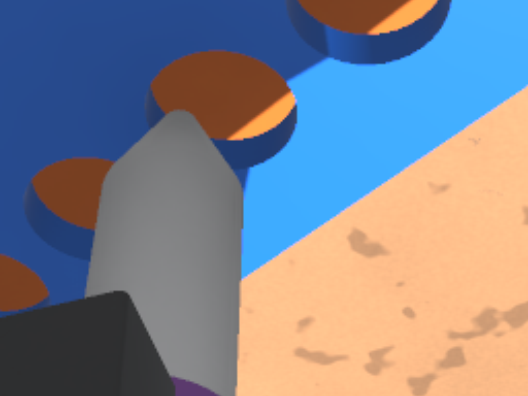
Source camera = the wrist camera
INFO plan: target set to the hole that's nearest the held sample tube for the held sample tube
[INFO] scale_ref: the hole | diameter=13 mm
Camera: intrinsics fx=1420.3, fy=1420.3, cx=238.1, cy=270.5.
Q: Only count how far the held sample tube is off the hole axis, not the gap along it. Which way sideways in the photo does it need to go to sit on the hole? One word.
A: right
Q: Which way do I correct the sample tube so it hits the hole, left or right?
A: right
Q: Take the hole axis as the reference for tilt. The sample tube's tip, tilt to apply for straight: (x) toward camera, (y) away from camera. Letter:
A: x
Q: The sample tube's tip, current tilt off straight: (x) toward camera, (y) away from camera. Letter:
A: y
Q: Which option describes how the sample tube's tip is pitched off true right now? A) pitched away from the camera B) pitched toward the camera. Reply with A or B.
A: A
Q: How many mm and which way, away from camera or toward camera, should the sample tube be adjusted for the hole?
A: 1.5 mm toward the camera.
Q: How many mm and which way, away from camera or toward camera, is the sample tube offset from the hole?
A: 1.5 mm away from the camera.
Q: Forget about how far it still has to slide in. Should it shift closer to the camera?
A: Yes
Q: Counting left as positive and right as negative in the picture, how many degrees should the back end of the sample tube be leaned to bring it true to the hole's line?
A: 2°
